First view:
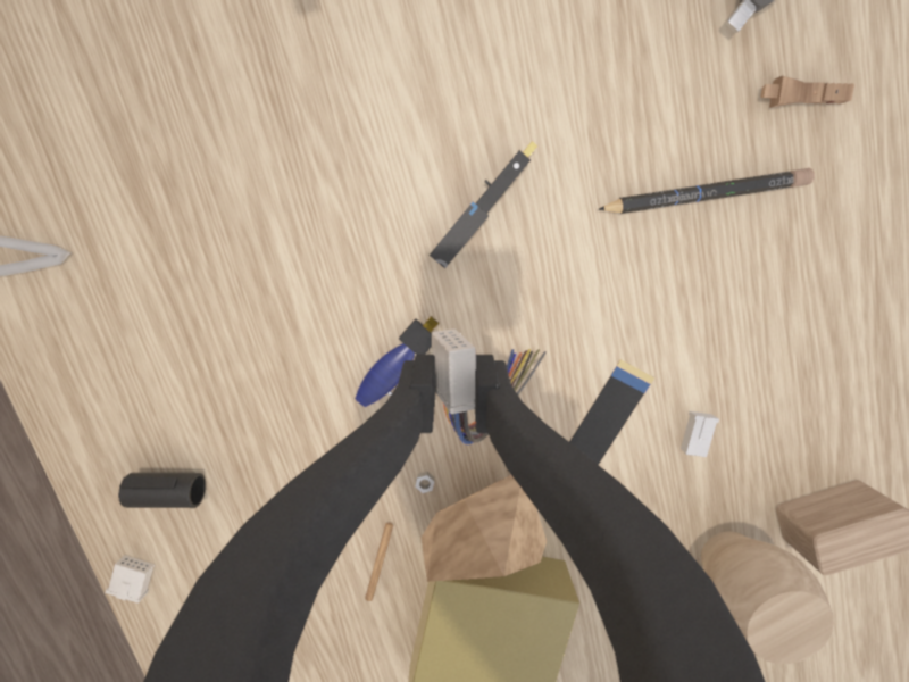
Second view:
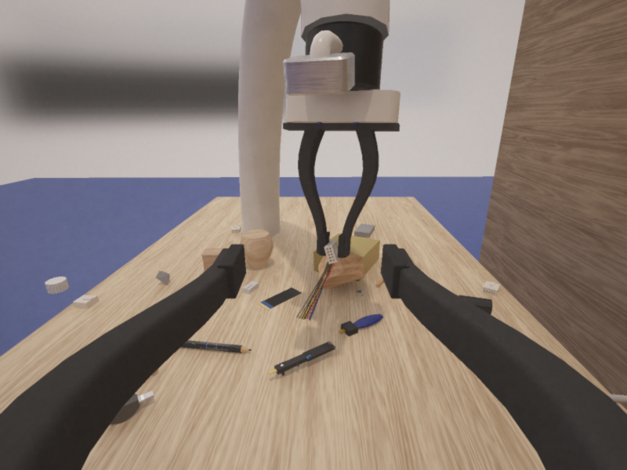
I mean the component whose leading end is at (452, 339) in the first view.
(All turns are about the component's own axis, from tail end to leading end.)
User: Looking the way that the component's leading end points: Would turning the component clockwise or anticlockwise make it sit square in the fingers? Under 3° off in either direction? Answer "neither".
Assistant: Anticlockwise
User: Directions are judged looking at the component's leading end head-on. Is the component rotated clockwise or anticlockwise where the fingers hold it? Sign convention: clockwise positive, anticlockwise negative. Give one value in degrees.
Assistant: -19.8
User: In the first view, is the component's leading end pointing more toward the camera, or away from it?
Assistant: Toward
